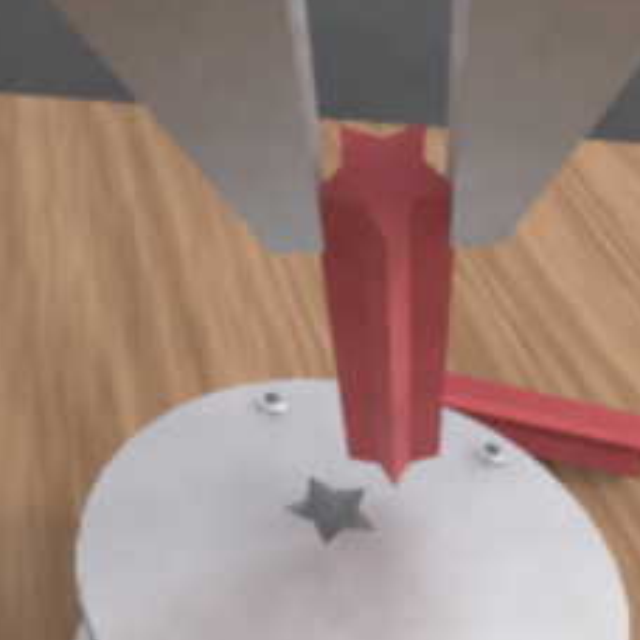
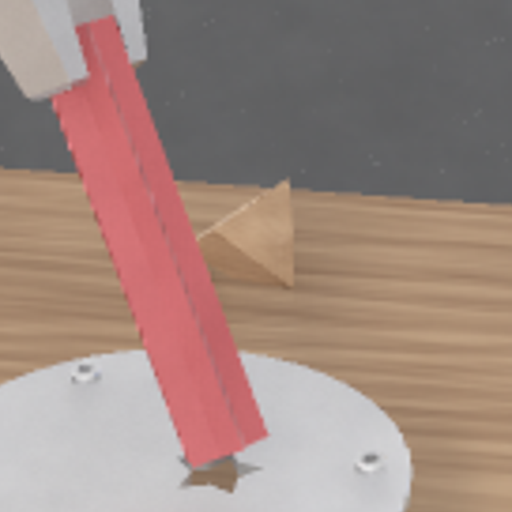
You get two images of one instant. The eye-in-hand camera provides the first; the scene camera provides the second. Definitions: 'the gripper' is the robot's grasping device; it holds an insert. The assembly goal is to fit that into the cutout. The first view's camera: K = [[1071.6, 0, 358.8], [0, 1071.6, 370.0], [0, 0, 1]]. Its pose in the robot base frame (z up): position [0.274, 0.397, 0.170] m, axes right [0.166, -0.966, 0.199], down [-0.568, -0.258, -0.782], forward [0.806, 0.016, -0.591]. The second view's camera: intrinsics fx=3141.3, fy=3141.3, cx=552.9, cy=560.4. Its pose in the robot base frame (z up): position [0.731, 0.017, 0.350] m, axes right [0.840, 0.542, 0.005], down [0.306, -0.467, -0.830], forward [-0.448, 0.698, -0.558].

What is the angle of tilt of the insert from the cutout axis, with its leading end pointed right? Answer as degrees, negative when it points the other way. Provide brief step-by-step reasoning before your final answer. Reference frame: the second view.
Leading end at (225, 452)
50 mm back along its center line: (127, 190)
If it were straight, that would be at (210, 206)
The difference has a component of 82.6 px left
At about 5.75 px/mm, that's 82.6 / 5.75 = 14.4 mm
Its top leans asin(14.4 / 50) = 17° that way, so its leading end points right
Answer: 17

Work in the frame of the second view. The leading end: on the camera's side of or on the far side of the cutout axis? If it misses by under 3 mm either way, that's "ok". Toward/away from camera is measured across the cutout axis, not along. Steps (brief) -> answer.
The second view: leading end at (225, 452), cutout at (216, 470)
The first view: leading end at (393, 443), cutout at (331, 509)
Let g be the gap along the axis, d the offset away from the second view's camera, and s the offset to the right in the second view
s ≈ 1.9 mm
In the second view it looks 3.2 mm out along the axis: 0.85 g + 0.53 d = 3.2
In the first view it looks 13.8 mm out along the axis: 0.72 g - 0.44 d + 0.54 s = 13.8
Solving: g = 10.8 mm, d = -11.3 mm
Answer: Camera's side

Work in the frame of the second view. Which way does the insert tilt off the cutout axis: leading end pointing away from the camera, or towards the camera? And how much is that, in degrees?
Towards, 26 degrees

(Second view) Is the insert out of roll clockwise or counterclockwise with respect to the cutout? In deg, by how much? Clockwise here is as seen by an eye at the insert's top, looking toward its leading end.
Counterclockwise, 10 degrees
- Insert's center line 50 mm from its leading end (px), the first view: (388, 305)
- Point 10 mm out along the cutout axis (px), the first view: (342, 467)
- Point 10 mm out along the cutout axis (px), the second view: (213, 424)
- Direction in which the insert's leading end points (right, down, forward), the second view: [0.33, 0.93, 0.17]
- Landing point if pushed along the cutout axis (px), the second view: (228, 503)
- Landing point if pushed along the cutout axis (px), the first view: (380, 487)

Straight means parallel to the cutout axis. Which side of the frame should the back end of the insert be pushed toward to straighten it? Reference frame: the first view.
Right
